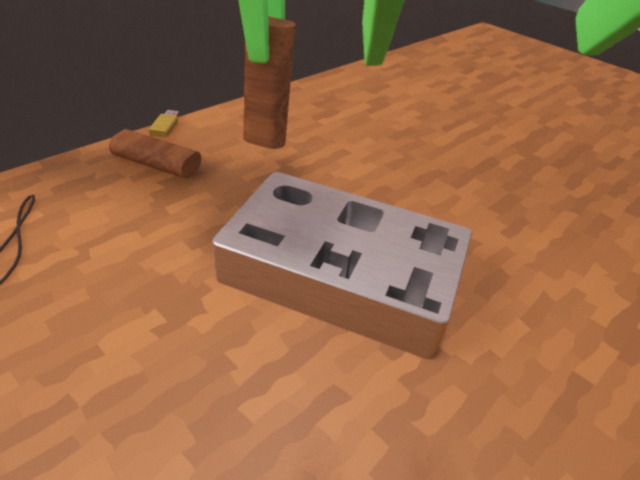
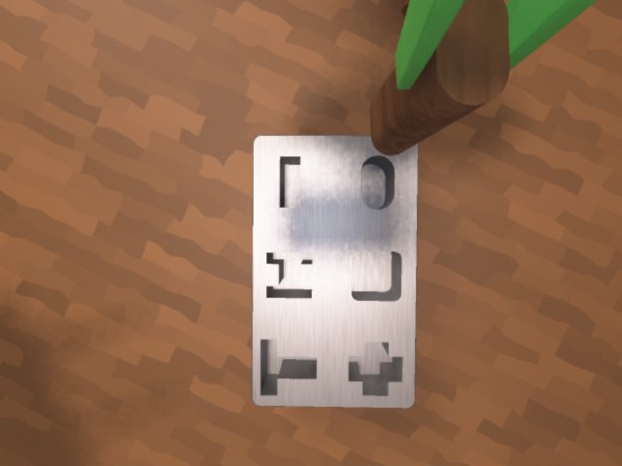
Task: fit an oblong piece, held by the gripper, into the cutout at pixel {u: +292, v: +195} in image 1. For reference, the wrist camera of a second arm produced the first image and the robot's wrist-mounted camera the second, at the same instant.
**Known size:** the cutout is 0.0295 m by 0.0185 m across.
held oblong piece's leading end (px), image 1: [264, 140]
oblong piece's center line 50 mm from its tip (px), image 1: [268, 64]
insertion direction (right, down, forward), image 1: [-0.07, 0.74, 0.67]
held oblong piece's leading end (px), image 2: [390, 122]
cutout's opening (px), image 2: [377, 182]
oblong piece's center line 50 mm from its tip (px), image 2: [434, 81]
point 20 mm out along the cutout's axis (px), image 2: [384, 178]
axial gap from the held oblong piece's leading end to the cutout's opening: 38 mm
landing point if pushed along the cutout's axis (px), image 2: [377, 141]
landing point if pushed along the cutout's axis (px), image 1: [264, 186]
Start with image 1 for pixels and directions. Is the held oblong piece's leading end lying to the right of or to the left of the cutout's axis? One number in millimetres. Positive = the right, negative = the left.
-20
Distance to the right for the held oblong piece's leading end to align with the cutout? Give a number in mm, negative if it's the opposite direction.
20
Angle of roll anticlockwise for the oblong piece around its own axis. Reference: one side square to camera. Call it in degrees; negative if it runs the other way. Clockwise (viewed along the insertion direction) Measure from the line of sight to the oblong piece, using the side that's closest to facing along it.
-23
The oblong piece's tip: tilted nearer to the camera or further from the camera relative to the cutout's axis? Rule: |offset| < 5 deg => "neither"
neither
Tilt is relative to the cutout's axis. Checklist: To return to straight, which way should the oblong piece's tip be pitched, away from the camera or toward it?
The tip should be pitched 3° away from the camera.
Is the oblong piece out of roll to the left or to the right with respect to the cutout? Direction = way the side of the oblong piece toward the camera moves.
right
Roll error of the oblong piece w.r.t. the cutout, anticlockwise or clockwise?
anticlockwise
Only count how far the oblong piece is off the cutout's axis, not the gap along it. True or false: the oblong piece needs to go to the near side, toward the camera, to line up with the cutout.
True
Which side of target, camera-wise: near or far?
Far.
